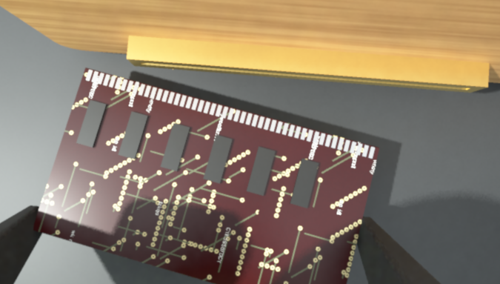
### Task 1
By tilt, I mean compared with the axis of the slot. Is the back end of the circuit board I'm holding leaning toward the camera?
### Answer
Yes.
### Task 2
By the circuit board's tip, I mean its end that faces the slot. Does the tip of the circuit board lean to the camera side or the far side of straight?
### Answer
It leans to the far side, by 4°.
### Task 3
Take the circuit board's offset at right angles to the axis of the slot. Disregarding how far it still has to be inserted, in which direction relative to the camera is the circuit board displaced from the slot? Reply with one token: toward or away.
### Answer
away
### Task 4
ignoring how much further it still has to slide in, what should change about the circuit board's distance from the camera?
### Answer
make it closer
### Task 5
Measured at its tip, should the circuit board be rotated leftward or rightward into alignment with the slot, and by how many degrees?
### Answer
Leftward, 10°
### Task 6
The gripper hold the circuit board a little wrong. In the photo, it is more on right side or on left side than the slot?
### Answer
Left side
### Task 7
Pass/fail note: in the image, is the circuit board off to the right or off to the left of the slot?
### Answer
Off to the left
